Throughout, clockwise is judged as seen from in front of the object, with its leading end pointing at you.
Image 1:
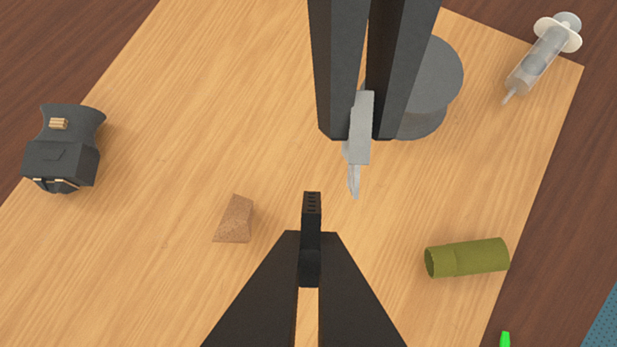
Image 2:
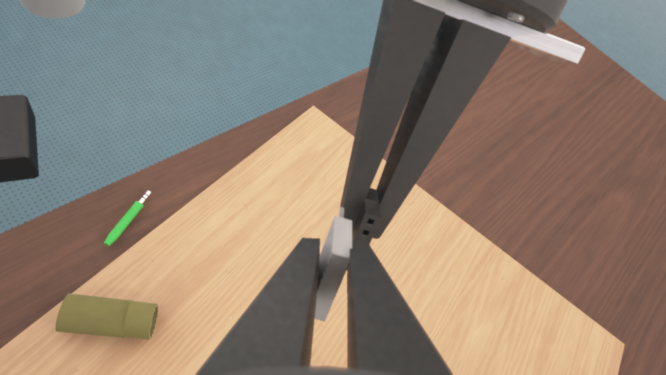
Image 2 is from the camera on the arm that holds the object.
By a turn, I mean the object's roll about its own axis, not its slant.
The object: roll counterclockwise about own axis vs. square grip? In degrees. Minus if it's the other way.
15.5
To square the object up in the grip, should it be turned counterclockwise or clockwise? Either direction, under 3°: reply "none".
clockwise
